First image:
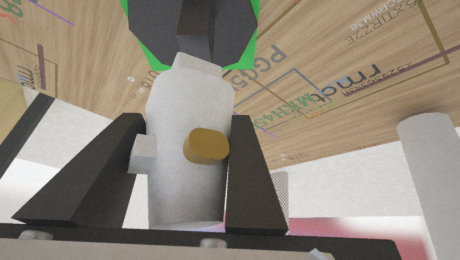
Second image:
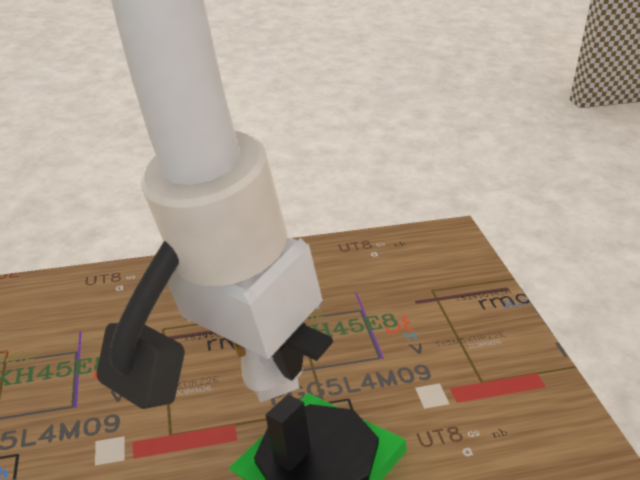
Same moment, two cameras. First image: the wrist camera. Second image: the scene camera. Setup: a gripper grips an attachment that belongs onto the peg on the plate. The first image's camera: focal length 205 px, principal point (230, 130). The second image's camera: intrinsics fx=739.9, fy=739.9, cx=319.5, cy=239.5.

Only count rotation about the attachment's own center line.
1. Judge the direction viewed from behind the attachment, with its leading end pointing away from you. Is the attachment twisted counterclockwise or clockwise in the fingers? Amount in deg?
clockwise, 30°
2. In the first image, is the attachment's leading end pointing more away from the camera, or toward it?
away
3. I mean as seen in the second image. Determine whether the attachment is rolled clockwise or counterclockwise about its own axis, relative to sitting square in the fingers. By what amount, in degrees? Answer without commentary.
clockwise, 30°
